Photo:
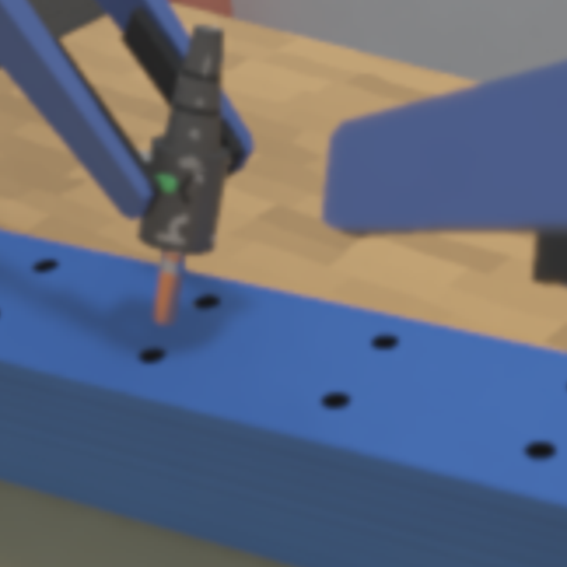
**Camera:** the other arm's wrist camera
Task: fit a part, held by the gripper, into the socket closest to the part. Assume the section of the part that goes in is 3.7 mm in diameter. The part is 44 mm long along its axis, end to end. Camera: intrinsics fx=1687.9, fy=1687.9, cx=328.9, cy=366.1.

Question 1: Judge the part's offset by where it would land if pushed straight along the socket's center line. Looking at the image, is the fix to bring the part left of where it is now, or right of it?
The fix is to bring it left.
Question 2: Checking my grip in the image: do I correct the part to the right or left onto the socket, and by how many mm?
Left, 2.6 mm
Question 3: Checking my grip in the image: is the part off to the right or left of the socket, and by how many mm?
Right, 2.6 mm
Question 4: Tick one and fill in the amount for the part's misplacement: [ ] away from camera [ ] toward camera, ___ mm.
Away from camera, 1.7 mm
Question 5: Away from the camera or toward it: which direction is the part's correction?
Toward the camera.
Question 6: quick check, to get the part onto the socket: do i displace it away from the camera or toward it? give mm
toward the camera, 1.7 mm
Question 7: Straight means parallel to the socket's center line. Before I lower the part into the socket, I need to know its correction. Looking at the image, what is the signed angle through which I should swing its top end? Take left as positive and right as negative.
17°
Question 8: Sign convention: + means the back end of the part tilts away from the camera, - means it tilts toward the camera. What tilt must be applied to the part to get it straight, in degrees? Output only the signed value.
-11
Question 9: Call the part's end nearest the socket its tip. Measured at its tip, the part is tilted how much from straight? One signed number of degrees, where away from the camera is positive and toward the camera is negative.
-11°
